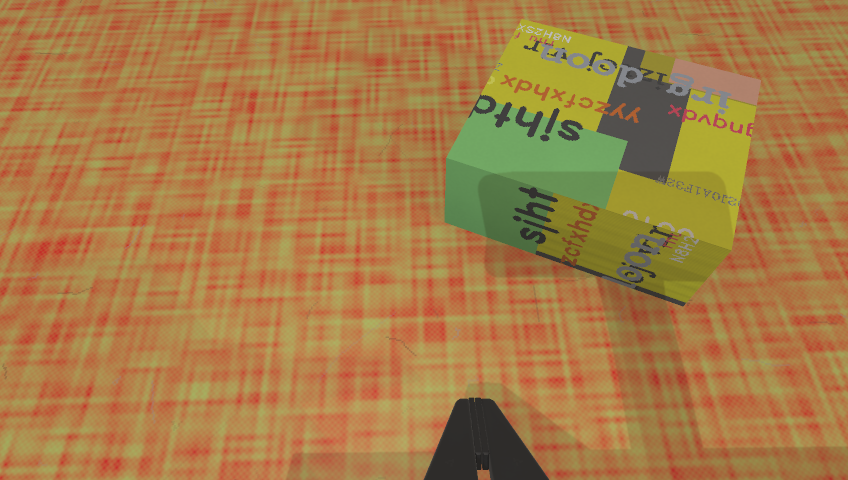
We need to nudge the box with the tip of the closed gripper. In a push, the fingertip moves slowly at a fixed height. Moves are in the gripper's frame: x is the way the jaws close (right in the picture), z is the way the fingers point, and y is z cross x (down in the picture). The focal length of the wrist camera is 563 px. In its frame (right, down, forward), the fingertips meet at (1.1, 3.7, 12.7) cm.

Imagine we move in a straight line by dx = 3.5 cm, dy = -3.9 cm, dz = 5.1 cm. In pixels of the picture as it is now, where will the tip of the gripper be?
(584, 178)

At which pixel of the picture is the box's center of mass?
(597, 153)

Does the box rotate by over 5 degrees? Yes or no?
No
